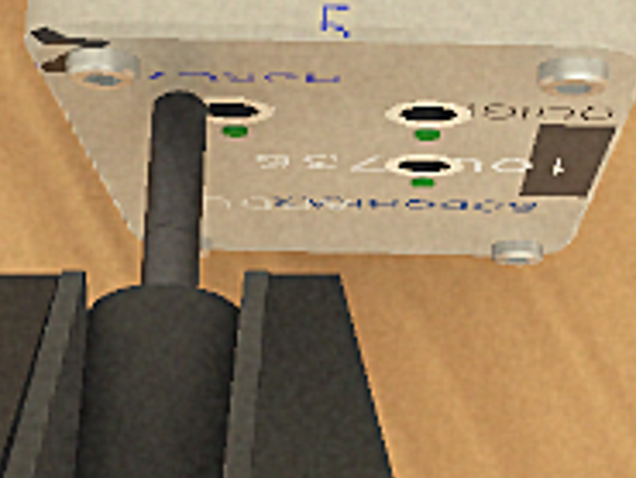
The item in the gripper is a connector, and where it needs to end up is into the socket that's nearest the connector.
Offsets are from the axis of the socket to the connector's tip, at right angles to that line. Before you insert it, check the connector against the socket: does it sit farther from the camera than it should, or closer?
Closer
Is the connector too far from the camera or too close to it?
Too close to the camera, by 3.6 mm.
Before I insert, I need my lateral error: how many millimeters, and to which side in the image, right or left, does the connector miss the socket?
3.7 mm, left
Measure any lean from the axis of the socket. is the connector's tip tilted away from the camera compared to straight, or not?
yes
